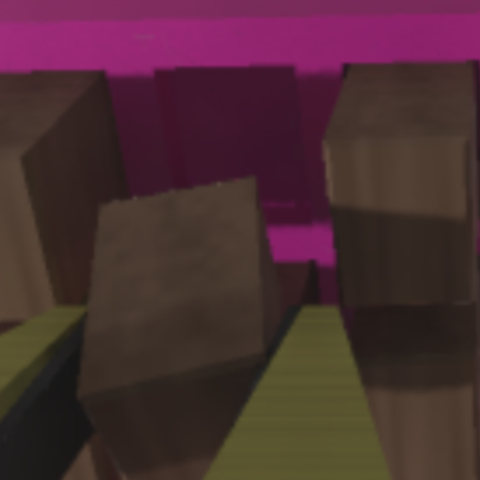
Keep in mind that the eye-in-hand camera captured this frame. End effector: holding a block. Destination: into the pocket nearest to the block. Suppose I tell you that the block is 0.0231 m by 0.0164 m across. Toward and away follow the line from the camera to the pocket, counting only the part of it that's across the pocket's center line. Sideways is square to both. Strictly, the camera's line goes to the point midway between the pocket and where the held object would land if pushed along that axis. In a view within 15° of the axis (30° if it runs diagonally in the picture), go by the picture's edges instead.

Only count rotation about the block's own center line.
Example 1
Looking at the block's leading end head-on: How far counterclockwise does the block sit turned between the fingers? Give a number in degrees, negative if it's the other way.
4
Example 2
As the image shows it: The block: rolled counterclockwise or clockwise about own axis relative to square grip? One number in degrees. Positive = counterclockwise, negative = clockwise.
-4
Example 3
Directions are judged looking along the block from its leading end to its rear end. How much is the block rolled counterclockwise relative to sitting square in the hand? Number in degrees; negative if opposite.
4
